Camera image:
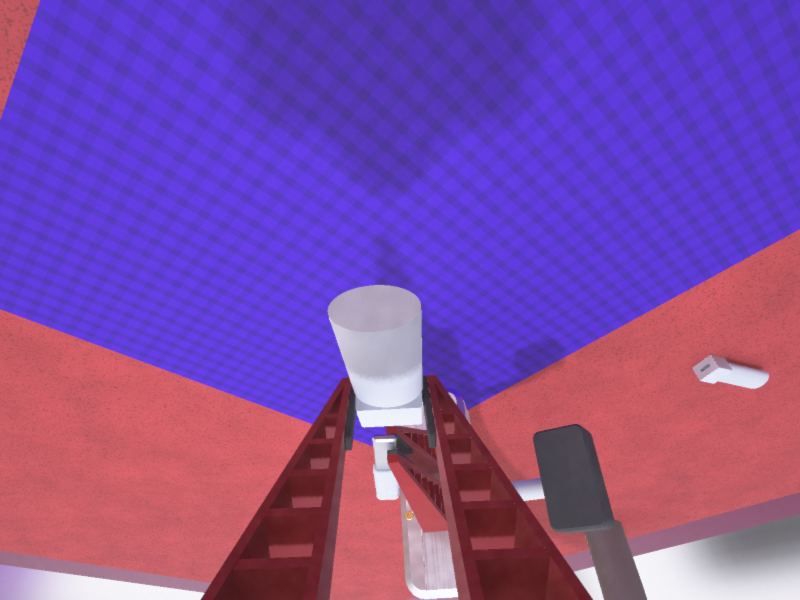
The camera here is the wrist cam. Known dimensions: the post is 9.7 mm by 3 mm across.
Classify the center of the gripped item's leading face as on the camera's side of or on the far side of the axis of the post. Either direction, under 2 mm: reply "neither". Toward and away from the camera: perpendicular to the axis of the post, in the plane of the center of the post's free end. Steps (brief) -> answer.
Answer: Leading end at (391, 406), post at (384, 437)
Gap along the axis ≈ 30.3 mm
Pushed straight on, it lands at (392, 438)
Its miss has a component of 1.1 px towards the camera
Scale that way ≈ 2.45 px/mm
Offset = 1.1 / 2.45 = 0.4 mm
Final answer: neither
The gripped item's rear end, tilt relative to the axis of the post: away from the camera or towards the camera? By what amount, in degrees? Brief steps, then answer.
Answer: Leading end at (391, 406)
50 mm back along its center line: (379, 336)
If it were straight, that would be at (389, 324)
The difference has a component of 10.6 px towards the camera
At about 3.24 px/mm, that's 10.6 / 3.24 = 3.3 mm
Its rear end leans asin(3.3 / 50) = 4° that way, so its leading end points away from the camera
Final answer: 4° towards
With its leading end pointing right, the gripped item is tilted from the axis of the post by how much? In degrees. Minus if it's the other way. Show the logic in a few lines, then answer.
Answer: Leading end at (391, 406)
50 mm back along its center line: (379, 336)
If it were straight, that would be at (389, 324)
The difference has a component of 10.5 px left
At about 3.87 px/mm, that's 10.5 / 3.87 = 2.7 mm
Its rear end leans asin(2.7 / 50) = 3° that way, so its leading end points right
Final answer: 3
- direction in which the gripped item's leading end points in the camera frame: [0.05, 0.55, 0.84]
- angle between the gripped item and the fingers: 53°
